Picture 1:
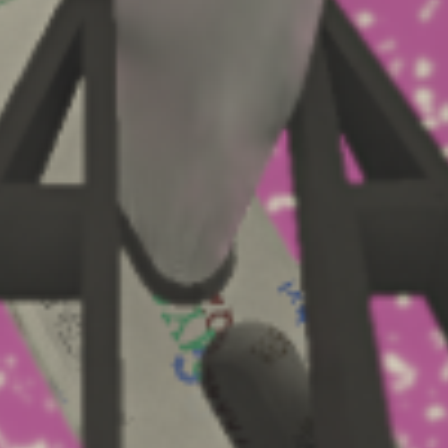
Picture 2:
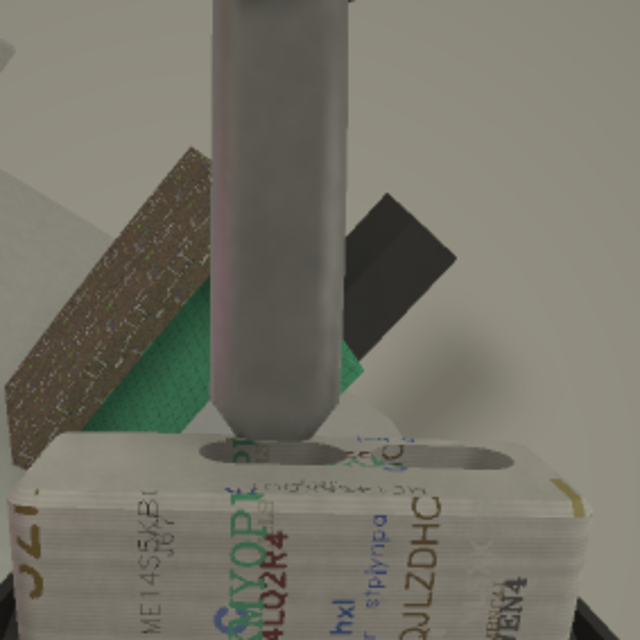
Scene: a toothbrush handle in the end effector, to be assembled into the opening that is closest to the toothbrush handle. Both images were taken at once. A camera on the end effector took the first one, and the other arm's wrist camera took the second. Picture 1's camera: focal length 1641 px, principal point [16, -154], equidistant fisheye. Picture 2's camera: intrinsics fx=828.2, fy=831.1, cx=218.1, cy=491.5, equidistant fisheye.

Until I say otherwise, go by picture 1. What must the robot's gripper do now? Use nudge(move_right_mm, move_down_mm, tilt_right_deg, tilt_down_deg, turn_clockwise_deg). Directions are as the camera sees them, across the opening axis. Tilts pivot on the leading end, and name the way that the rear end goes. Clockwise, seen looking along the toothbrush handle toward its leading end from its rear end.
nudge(0.1, 0.0, 0, 0, 0)
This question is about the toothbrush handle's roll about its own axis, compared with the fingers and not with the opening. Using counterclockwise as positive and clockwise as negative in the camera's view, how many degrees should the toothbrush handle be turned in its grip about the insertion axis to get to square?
-28°
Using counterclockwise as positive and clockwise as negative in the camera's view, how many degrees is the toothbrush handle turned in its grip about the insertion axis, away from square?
+28°
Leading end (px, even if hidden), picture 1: [165, 217]
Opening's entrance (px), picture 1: [165, 221]
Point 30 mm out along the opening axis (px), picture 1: [185, 142]
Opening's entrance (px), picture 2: [273, 452]
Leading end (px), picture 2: [273, 435]
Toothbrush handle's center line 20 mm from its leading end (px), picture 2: [277, 248]
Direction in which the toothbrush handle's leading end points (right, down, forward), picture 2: [-0.01, 0.94, 0.33]
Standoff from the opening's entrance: 1.9 mm
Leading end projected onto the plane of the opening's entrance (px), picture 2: [273, 452]
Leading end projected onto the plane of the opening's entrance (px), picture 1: [164, 221]
